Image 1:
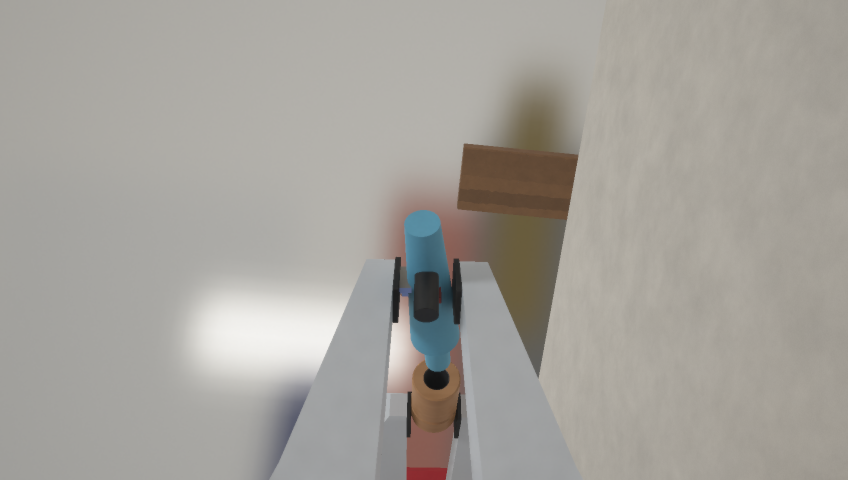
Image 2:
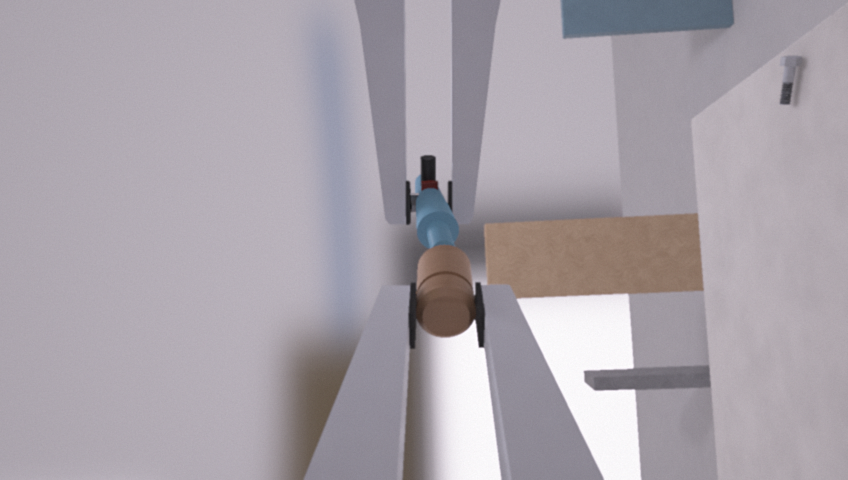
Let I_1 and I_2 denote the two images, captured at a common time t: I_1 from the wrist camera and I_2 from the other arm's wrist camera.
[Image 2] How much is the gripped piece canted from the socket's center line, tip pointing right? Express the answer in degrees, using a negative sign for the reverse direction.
6
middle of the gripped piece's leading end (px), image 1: (438, 360)
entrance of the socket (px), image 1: (436, 378)
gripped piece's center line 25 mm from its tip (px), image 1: (432, 310)
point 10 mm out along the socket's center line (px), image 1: (438, 360)
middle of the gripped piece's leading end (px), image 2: (443, 251)
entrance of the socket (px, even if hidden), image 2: (444, 267)
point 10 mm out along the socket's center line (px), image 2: (443, 251)
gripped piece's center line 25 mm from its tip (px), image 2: (434, 216)
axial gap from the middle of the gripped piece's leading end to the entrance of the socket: 9.9 mm
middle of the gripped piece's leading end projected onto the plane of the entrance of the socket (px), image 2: (444, 267)
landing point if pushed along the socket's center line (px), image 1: (436, 378)
